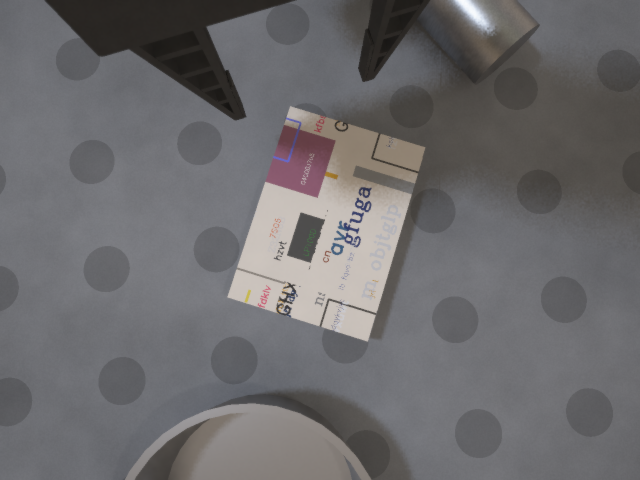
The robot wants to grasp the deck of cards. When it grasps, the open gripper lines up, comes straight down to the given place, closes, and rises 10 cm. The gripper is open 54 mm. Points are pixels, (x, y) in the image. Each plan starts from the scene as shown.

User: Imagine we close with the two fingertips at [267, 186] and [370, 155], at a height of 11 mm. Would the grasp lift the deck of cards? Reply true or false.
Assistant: false

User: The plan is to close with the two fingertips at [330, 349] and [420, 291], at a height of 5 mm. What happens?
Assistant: It slips out as the fingers close.
